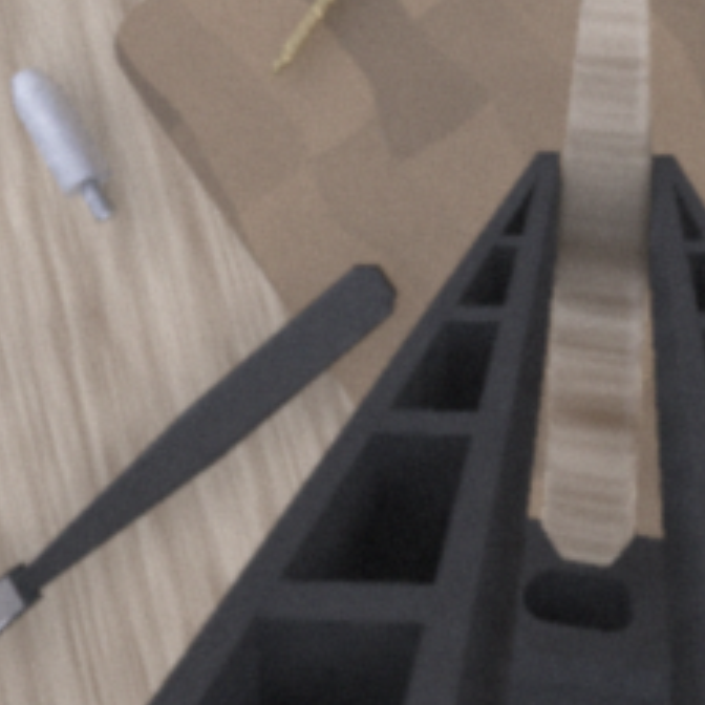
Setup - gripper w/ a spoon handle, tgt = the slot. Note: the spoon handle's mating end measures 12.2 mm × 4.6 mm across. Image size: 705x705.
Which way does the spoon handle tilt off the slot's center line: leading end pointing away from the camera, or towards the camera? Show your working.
Leading end at (586, 554)
50 mm back along its center line: (605, 199)
If it were straight, that would be at (596, 210)
The difference has a component of 11.1 px away from the camera
At about 3.58 px/mm, that's 11.1 / 3.58 = 3.1 mm
Its tail end leans asin(3.1 / 50) = 4° that way, so its leading end points towards the camera
=> Towards
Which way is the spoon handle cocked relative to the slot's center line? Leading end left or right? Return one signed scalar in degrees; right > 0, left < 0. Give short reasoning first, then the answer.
Leading end at (586, 554)
50 mm back along its center line: (605, 199)
If it were straight, that would be at (596, 210)
The difference has a component of 8.9 px right
At about 8.03 px/mm, that's 8.9 / 8.03 = 1.1 mm
Its tail end leans asin(1.1 / 50) = 1° that way, so its leading end points left
=> -1
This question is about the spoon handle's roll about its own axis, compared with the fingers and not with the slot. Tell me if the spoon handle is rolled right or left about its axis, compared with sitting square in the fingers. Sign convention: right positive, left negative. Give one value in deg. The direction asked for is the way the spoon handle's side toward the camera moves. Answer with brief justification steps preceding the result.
Across its leading end, its midline runs from (560, 549) to (612, 559)
Square in the fingers, that would run from (559, 553) to (613, 555)
So it's rolled about 9° left
=> -9
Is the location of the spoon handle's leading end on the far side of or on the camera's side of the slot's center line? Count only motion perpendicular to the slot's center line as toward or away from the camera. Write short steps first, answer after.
Leading end at (586, 554), slot at (580, 599)
Gap along the axis ≈ 6.2 mm
Pushed straight in, it lands at (585, 592)
Its miss has a component of 7.1 px away from the camera
Scale that way ≈ 6.45 px/mm
Offset = 7.1 / 6.45 = 1.1 mm
=> Far side
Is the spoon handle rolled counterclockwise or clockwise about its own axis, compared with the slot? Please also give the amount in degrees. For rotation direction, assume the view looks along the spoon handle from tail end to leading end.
0°
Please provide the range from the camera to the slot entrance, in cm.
14.7 cm
